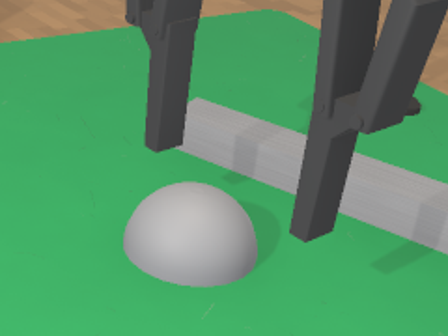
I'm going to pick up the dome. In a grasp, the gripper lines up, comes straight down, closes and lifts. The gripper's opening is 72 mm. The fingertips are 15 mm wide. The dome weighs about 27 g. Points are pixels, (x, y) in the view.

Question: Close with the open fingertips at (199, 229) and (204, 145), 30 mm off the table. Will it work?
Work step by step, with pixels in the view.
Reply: Way in: clear.
Between the pads: nothing. They close 2 mm short of it.
Answer: No
